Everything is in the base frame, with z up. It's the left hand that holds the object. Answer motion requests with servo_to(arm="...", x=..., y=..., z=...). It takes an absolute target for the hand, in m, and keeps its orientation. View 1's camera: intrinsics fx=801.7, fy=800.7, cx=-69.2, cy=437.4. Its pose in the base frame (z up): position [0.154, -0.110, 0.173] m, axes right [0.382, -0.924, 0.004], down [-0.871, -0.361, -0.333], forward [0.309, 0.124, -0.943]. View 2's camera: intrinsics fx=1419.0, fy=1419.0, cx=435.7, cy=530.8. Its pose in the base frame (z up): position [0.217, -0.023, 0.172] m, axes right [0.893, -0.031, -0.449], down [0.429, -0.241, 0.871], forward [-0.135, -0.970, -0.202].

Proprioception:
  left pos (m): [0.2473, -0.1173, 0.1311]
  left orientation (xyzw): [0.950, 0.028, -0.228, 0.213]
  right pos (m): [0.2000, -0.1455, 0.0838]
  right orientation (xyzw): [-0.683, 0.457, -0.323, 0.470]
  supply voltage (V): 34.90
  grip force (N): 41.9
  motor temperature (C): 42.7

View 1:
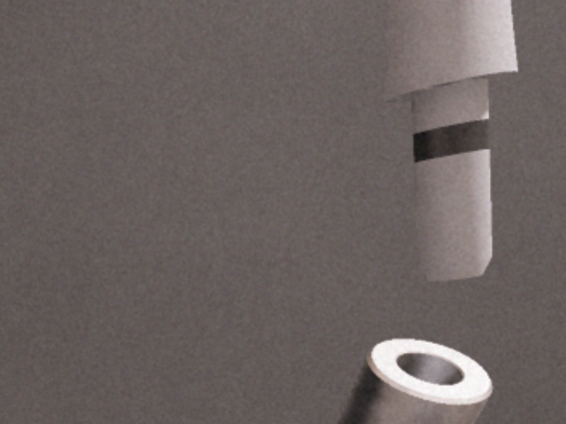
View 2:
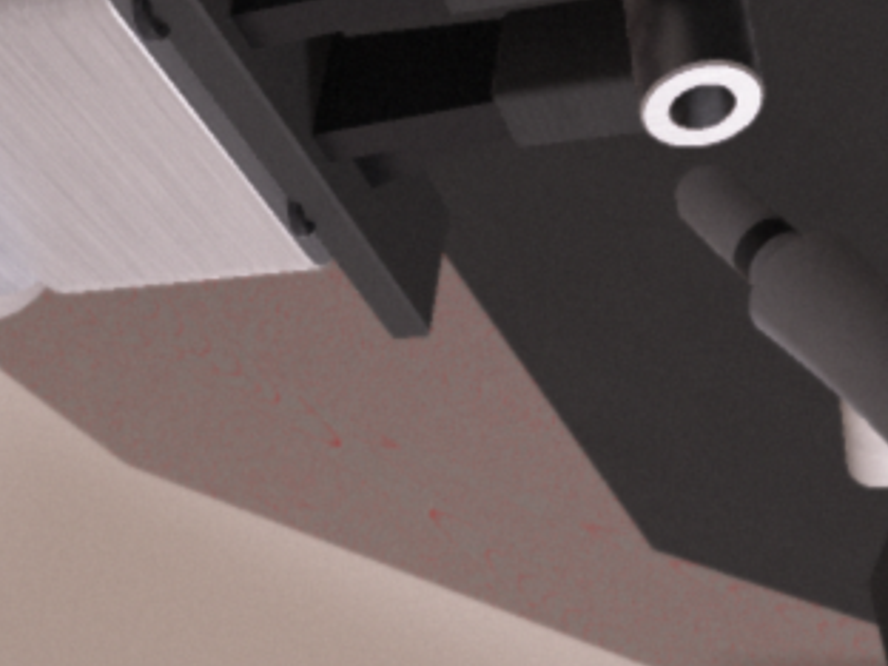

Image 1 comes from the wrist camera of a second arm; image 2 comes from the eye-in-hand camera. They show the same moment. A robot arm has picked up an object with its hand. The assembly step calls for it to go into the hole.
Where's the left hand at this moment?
[0.2473, -0.1173, 0.1311]

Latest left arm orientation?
[0.950, 0.028, -0.228, 0.213]

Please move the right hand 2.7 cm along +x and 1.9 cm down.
servo_to(arm="right", x=0.2270, y=-0.1455, z=0.0648)

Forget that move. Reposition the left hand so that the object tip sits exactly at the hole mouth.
servo_to(arm="left", x=0.2441, y=-0.1214, z=0.1212)
